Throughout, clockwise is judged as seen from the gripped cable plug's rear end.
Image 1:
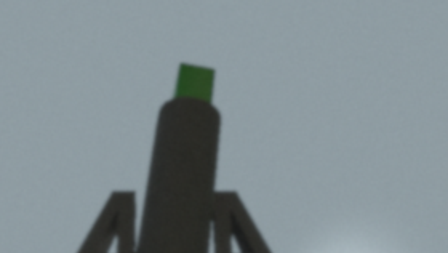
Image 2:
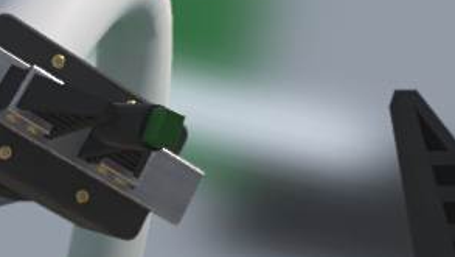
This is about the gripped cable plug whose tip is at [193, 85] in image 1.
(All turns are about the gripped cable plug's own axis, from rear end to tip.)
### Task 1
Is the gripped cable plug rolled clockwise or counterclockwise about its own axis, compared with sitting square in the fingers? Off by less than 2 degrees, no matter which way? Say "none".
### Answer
clockwise
